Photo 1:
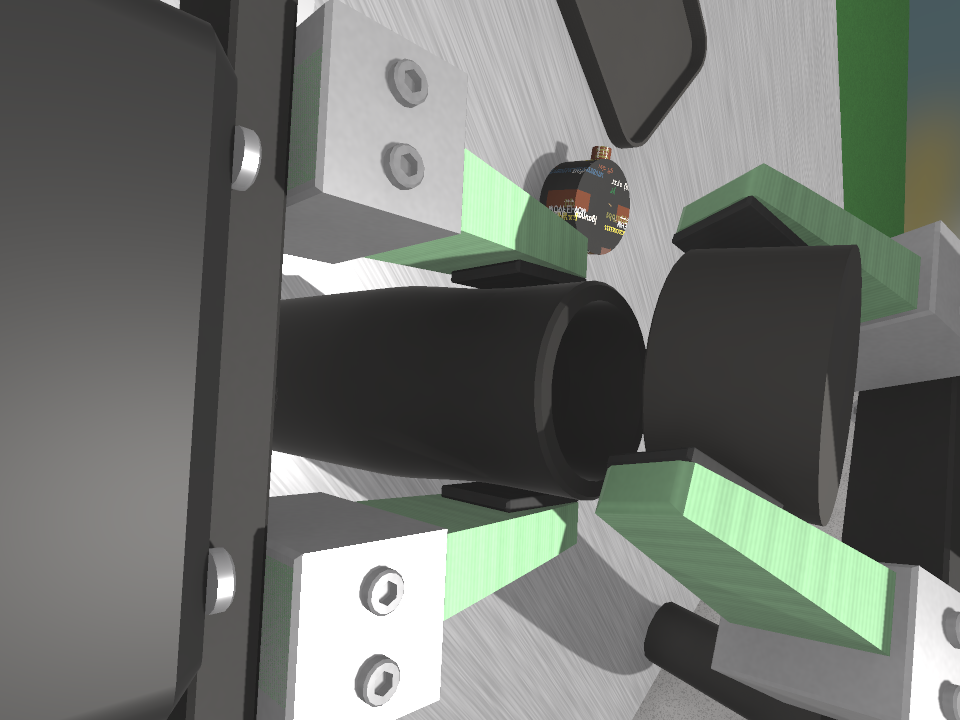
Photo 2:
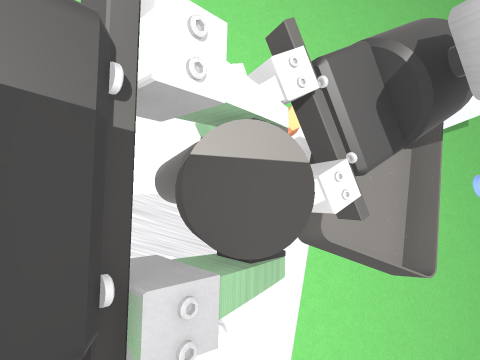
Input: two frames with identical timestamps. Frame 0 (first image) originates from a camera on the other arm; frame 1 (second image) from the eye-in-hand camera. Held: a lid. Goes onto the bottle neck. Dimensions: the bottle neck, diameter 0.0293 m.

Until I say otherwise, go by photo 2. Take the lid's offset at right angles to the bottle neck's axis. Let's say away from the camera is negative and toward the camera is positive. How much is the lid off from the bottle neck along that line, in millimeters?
+11 mm

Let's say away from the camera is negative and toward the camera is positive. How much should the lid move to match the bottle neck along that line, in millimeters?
-11 mm

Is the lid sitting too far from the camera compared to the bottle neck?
No

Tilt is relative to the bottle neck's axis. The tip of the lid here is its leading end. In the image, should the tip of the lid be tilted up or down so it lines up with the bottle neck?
up

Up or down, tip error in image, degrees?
Down 2.3°

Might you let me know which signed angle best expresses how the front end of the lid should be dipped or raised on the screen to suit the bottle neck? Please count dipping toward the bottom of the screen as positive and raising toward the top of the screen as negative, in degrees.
-2.3°

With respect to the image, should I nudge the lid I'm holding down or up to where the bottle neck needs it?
up

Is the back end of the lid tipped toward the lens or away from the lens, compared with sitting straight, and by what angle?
Toward the lens, 5.7°

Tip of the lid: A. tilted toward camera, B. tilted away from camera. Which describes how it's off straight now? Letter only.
B
